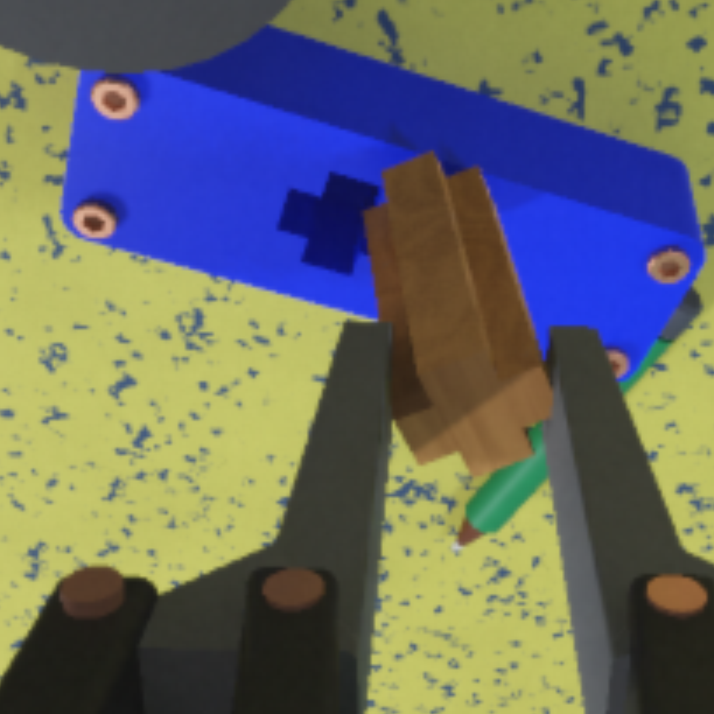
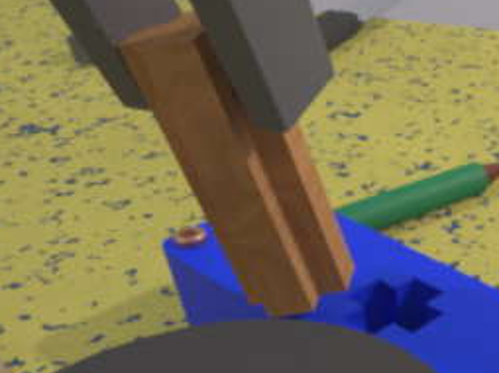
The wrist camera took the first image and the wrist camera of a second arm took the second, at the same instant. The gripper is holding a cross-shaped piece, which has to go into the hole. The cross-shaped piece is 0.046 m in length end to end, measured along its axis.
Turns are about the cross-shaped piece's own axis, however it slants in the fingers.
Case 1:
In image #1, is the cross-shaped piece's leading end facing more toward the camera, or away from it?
away
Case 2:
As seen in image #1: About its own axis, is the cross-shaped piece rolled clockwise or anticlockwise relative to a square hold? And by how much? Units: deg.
22.3° anticlockwise
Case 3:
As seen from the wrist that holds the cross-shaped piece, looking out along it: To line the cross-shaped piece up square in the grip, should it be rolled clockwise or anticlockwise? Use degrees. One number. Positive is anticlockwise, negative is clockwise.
-22.3
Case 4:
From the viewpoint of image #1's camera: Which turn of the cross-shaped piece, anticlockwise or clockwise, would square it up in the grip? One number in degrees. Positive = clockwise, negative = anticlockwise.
+22.3
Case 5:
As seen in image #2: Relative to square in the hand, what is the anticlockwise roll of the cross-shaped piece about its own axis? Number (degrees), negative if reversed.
+22.3
